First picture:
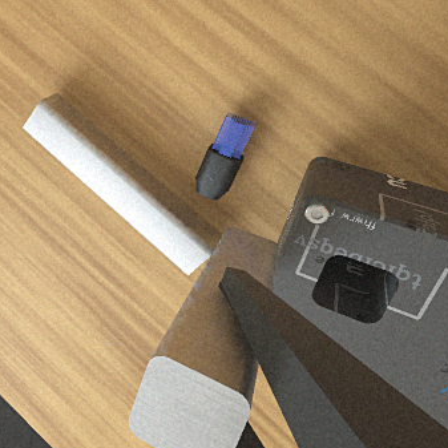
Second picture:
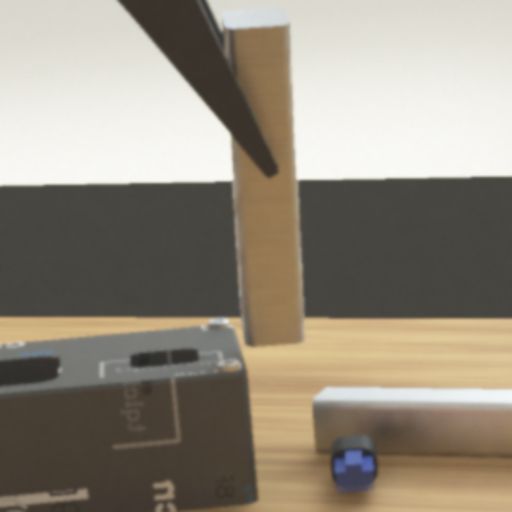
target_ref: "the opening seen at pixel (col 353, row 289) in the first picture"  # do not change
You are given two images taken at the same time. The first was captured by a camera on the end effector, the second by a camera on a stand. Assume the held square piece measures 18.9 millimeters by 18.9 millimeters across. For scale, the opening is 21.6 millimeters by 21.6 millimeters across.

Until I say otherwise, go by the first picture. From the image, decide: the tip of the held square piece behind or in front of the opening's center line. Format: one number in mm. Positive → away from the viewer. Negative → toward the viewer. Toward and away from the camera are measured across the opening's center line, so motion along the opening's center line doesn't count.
-6
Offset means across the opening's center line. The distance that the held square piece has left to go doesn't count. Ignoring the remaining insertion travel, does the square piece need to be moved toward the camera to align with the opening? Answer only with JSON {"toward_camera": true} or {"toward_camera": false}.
{"toward_camera": false}
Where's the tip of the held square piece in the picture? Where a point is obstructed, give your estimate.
(245, 258)
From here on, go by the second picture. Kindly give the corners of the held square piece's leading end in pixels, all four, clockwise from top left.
(241, 323), (300, 319), (306, 343), (245, 348)
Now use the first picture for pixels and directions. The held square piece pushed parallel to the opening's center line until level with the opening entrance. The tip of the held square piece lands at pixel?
(247, 252)
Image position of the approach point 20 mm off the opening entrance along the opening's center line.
(353, 323)
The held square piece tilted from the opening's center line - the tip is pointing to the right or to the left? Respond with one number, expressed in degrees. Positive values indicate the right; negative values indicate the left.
-2
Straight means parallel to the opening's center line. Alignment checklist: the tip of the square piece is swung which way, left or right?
left
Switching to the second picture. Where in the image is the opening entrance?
(164, 358)
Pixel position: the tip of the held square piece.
(273, 333)
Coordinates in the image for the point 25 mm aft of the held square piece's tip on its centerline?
(269, 259)
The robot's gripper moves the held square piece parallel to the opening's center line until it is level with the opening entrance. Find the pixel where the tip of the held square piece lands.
(274, 347)
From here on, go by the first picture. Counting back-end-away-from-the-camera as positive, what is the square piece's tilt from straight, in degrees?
-11 degrees
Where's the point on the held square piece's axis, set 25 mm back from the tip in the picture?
(236, 281)
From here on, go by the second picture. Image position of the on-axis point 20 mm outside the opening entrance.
(158, 295)
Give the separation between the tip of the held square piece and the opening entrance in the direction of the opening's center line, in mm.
4
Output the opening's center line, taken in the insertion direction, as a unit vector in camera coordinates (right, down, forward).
[0.07, 0.95, 0.31]
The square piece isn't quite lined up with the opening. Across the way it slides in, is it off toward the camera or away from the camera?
away
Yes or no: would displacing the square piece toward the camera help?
Yes
